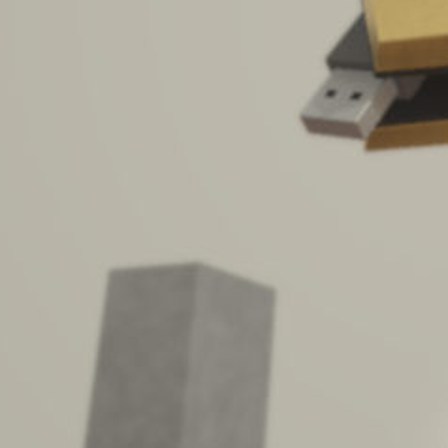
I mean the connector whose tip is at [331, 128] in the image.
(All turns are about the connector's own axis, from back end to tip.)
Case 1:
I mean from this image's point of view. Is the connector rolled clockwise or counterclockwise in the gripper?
counterclockwise
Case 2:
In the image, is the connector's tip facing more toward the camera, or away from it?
toward
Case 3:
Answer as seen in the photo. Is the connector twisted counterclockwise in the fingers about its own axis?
yes
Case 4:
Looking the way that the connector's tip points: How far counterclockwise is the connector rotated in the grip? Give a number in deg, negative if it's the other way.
-30
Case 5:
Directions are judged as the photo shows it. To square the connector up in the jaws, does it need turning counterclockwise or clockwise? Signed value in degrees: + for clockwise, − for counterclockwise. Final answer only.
30
